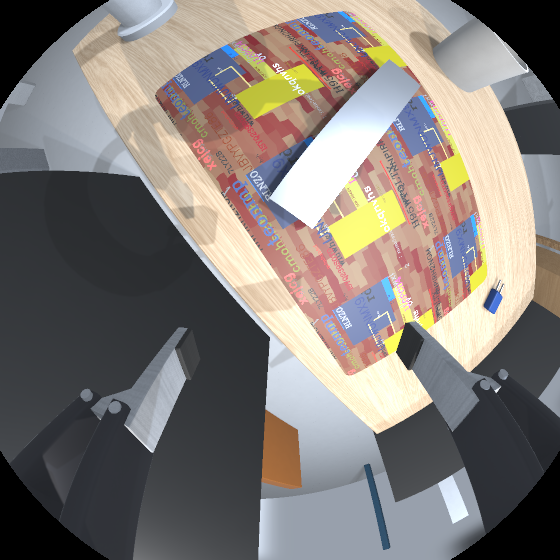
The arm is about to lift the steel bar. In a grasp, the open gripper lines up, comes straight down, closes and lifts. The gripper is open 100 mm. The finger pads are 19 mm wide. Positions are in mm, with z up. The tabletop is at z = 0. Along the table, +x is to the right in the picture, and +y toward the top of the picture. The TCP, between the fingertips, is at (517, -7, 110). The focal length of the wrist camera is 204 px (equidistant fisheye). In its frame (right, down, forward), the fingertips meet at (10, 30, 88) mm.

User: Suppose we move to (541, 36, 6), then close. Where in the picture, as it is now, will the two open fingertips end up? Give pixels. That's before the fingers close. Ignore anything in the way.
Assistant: (261, 226) and (372, 228)

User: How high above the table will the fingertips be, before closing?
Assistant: 6 mm

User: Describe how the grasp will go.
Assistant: It slips out as the fingers close.
